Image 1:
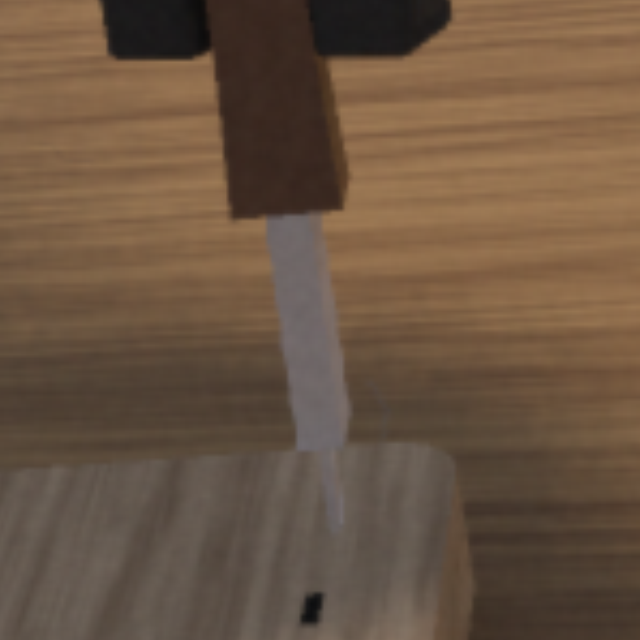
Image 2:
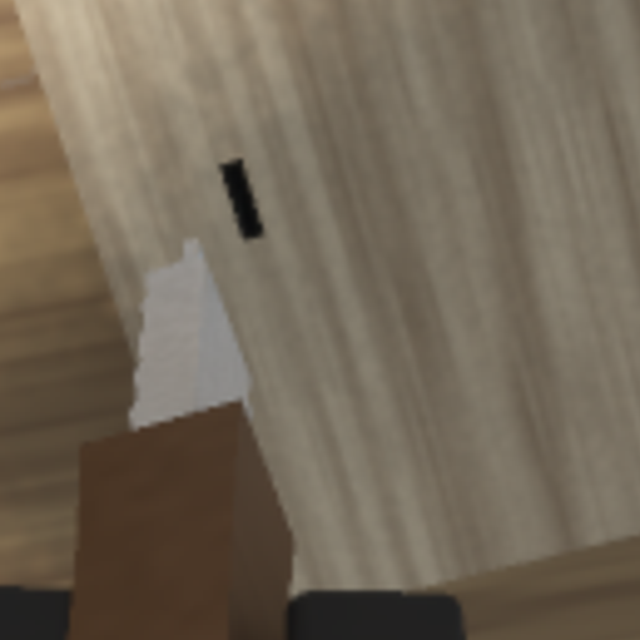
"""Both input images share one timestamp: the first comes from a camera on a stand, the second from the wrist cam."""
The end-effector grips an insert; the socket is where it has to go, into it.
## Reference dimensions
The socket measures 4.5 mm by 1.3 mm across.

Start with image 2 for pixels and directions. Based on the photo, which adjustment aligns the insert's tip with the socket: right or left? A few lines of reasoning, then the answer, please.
Leading end at (202, 271), socket at (242, 200)
Gap along the axis ≈ 5.3 mm
Pushed straight in, it lands at (207, 236)
Its miss has a component of 30.9 px left
Scale that way ≈ 18.58 px/mm
Offset = 30.9 / 18.58 = 1.7 mm
Answer: Right
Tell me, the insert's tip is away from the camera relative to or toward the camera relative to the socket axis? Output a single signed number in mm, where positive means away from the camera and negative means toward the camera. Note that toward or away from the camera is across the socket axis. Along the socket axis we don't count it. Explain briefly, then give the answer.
Image 2: leading end at (202, 271), socket at (242, 200)
Image 1: leading end at (337, 523), socket at (311, 609)
Let g be the gap along the axis, d the offset away from image 2's camera, and s the offset to the right in image 2
s ≈ -1.7 mm
In image 2 it looks 3.9 mm out along the axis: 0.33 g + 0.94 d + 0.02 s = 3.9
In image 1 it looks 5.2 mm out along the axis: 0.9 g + 0.37 d + 0.23 s = 5.2
Solving: g = 5.2 mm, d = 2.3 mm
Answer: +2.3
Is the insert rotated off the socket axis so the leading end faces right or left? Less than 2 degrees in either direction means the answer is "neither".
neither
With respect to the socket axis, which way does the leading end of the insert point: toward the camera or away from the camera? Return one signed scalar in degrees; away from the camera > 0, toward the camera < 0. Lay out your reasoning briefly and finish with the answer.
If it were straight, the insert would be seen about 21° from end-on
It's seen about 26° from end-on
Its rear end leans 26 - 21 = 5° away from the camera, so its leading end points toward the camera
Answer: -5
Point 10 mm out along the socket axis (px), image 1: (288, 470)
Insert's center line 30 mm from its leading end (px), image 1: (274, 85)
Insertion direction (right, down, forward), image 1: [0.18, 0.96, 0.20]
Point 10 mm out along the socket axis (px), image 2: (236, 267)
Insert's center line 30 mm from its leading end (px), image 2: (182, 590)
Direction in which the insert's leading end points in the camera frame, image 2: [0.01, -0.43, 0.90]
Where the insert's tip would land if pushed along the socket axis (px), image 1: (349, 597)
